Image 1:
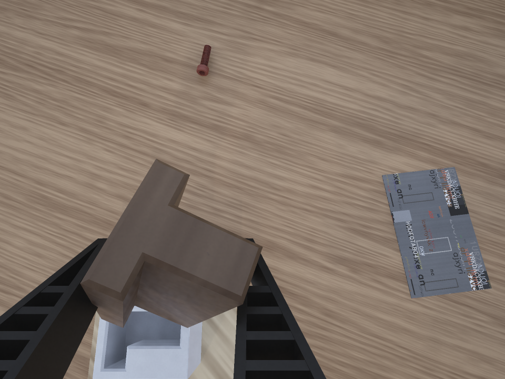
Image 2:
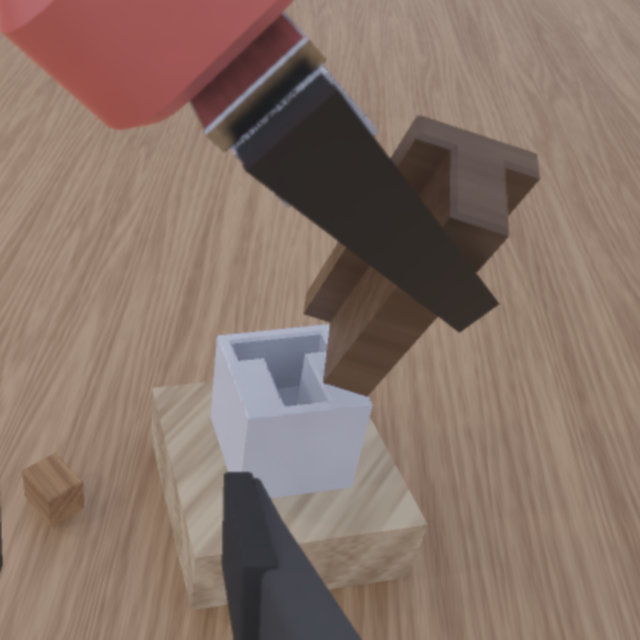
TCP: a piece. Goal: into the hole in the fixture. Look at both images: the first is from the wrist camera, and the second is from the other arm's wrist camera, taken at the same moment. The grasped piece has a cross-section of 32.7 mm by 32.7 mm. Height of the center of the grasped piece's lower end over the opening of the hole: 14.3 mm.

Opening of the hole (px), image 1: (143, 328)
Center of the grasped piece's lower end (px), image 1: (158, 296)
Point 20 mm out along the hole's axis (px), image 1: (128, 333)
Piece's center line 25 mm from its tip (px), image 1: (164, 286)
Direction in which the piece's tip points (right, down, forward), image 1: [-0.32, 0.41, 0.86]
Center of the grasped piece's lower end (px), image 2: (347, 349)
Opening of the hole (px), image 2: (291, 367)
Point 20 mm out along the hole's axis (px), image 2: (298, 321)
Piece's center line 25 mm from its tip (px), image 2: (381, 305)
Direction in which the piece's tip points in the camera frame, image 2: [-0.20, 0.56, 0.80]
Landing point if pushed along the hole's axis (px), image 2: (340, 382)
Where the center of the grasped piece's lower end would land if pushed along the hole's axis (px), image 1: (166, 296)
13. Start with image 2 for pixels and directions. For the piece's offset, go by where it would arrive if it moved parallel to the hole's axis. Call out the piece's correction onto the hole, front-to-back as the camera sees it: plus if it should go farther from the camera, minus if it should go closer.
+2 mm
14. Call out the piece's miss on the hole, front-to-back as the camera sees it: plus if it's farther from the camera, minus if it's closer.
-2 mm
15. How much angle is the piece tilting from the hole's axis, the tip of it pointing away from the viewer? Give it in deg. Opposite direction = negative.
13
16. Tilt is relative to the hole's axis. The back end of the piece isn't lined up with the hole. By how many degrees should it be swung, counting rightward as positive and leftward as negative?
-15°
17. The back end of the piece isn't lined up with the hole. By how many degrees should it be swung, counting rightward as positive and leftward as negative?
-15°
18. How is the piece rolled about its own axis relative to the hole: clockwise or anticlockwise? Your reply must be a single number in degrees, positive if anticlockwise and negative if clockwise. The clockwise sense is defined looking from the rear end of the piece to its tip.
-21
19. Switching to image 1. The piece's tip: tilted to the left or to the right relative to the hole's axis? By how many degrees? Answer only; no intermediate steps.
19 deg left
